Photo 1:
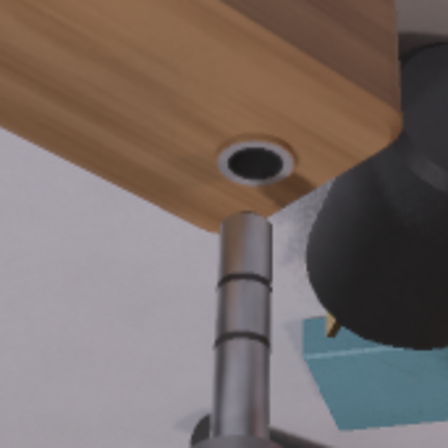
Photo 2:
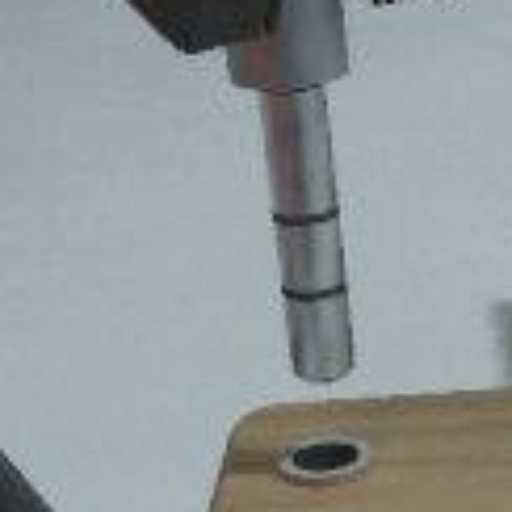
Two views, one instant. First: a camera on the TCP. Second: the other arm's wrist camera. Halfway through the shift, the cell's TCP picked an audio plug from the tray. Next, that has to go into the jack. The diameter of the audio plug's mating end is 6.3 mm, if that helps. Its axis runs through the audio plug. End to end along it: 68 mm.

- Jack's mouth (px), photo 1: (255, 163)
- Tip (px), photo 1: (246, 221)
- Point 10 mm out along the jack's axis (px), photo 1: (253, 232)
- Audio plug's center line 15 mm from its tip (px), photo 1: (242, 333)
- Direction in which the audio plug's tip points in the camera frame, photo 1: [0.02, -0.77, 0.64]
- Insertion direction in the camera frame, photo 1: [0.02, -0.77, 0.64]
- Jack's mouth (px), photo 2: (325, 456)
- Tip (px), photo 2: (324, 375)
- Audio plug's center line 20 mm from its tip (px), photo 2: (301, 179)
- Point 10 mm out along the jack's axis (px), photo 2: (314, 364)
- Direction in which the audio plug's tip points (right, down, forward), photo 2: [0.07, 0.90, 0.43]
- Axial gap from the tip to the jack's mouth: 0.86 cm
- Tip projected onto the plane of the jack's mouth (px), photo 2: (334, 454)
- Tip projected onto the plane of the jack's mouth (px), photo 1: (248, 162)

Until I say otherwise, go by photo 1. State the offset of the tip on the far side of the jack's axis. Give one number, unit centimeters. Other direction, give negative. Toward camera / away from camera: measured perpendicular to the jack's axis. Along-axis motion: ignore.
-0.02

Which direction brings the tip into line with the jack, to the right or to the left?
Right

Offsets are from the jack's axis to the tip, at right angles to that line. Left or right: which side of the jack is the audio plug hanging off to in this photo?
left

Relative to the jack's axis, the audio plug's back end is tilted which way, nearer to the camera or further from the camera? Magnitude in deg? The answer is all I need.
0°
